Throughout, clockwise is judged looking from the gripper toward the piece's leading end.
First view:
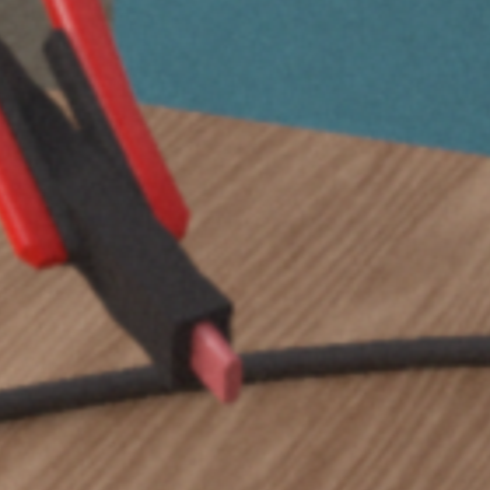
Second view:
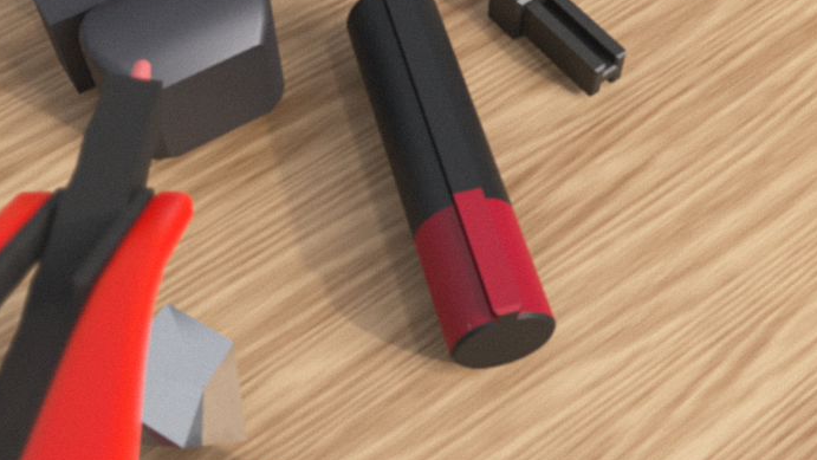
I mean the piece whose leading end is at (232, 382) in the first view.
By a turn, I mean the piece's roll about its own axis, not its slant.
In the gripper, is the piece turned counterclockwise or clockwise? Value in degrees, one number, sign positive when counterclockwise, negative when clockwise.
-10
